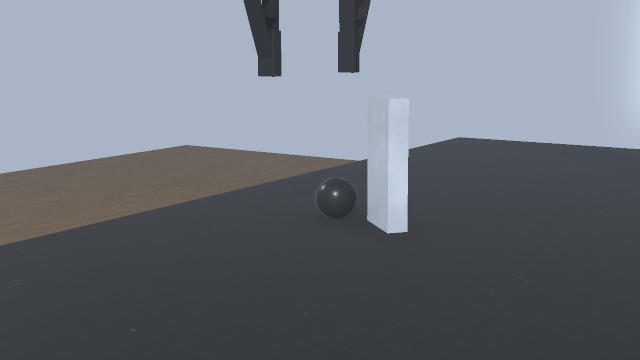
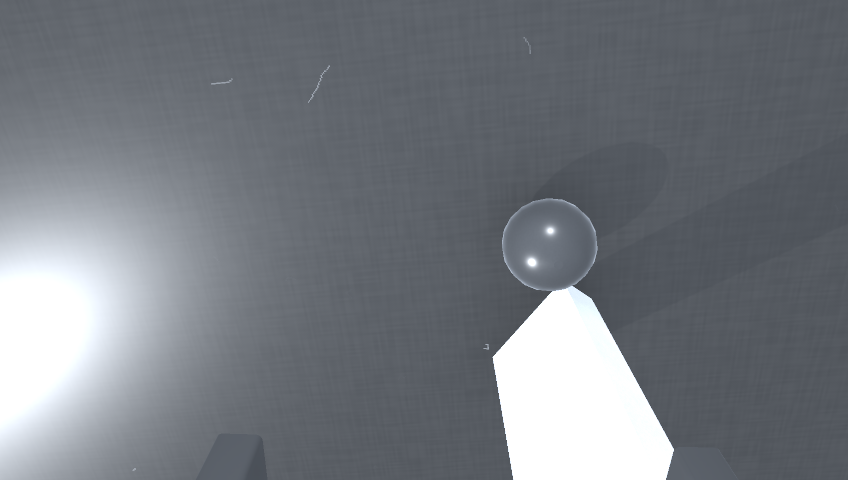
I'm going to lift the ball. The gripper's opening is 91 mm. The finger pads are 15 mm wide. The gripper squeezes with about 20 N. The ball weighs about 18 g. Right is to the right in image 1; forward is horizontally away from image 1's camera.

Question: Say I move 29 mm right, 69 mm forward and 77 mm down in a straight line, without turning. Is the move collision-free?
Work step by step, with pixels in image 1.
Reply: Path of the gripper's tip: (311, 74) to (342, 152)
Height above the table: 134 mm to 57 mm
Nothing is in the way.
Answer: Yes
